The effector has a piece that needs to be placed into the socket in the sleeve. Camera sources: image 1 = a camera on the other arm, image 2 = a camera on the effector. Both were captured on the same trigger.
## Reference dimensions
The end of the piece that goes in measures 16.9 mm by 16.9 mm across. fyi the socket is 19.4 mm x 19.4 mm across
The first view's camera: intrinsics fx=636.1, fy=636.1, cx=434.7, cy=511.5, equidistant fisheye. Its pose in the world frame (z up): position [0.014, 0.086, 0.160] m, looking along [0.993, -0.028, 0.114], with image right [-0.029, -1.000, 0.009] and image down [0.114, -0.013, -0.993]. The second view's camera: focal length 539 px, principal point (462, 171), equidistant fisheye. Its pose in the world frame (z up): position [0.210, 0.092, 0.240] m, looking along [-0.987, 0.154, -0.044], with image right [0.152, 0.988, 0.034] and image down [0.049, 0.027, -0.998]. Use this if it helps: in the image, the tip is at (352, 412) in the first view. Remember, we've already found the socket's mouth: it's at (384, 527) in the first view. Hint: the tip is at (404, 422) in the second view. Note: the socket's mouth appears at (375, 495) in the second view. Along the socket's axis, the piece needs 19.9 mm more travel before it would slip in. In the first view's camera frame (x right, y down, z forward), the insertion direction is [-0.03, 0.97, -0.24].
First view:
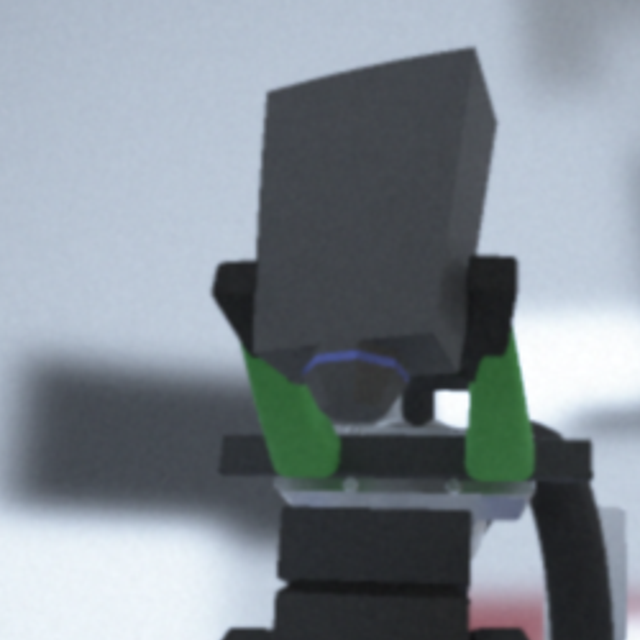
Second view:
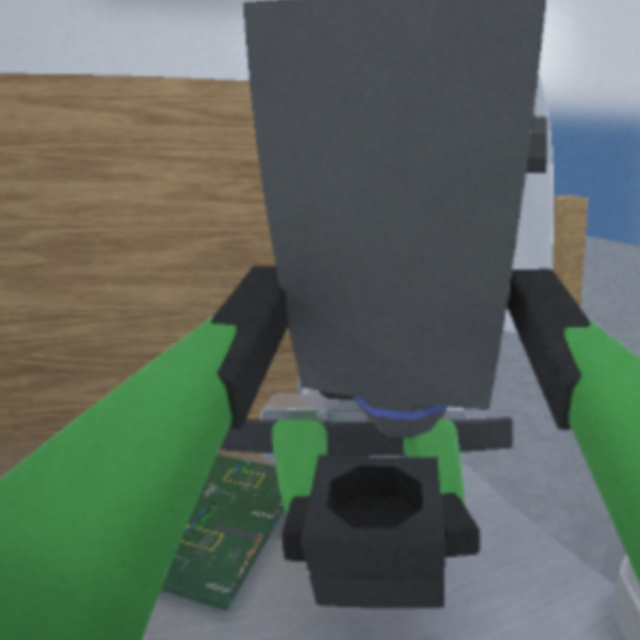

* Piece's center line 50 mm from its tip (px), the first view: (374, 182)
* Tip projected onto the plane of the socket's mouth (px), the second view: (406, 496)
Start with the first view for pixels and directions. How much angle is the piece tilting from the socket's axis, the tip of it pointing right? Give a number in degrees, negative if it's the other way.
0
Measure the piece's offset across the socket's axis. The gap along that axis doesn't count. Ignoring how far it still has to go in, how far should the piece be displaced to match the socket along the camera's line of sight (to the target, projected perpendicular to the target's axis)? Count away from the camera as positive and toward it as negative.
-1.1 mm
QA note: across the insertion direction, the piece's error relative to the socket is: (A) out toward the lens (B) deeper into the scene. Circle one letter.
B
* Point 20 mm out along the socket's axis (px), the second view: (369, 420)
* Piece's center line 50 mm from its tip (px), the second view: (401, 152)
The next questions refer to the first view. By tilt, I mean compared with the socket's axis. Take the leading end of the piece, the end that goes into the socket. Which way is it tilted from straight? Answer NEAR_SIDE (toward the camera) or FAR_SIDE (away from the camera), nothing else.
FAR_SIDE
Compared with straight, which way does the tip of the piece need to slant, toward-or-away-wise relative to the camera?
Toward the camera
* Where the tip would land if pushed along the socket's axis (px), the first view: (345, 526)
